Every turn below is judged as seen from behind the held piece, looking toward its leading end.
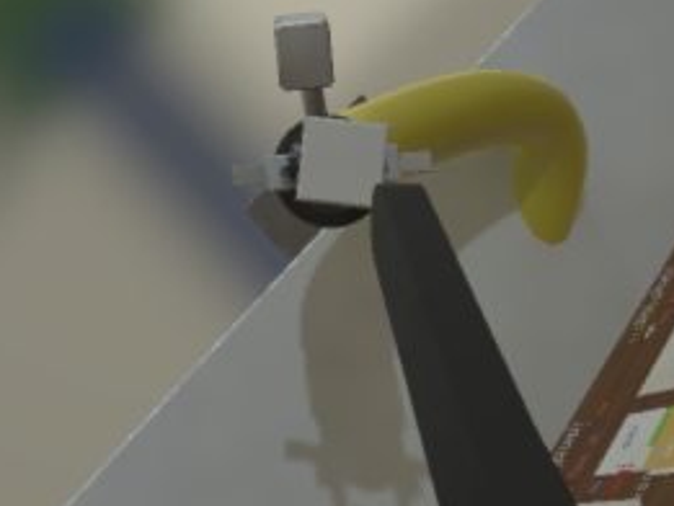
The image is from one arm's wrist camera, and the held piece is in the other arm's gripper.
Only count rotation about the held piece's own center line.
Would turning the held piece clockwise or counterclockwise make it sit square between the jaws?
Clockwise
